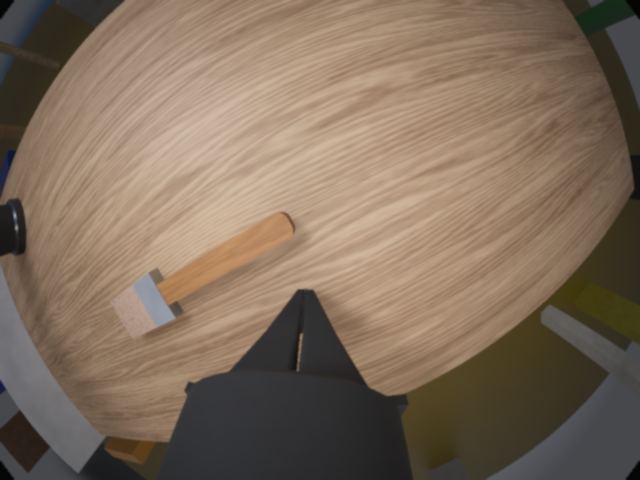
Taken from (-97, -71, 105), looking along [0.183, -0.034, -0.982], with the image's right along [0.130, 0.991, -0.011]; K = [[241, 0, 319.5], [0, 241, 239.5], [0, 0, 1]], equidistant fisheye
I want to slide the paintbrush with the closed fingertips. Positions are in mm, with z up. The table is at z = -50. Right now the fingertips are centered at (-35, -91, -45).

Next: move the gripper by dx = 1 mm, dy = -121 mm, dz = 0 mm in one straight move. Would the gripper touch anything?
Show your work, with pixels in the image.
Path of the gripper's tip: (305, 292) to (162, 303)
Height above the table: 5 mm to 5 mm
After 97 mm, a finger hits the paintbrush at (177, 299).
Answer: Yes.

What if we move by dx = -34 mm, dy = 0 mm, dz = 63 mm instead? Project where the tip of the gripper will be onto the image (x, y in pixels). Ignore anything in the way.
(282, 277)

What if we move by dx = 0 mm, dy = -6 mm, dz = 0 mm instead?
(296, 293)

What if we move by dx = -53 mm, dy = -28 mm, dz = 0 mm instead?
(251, 219)
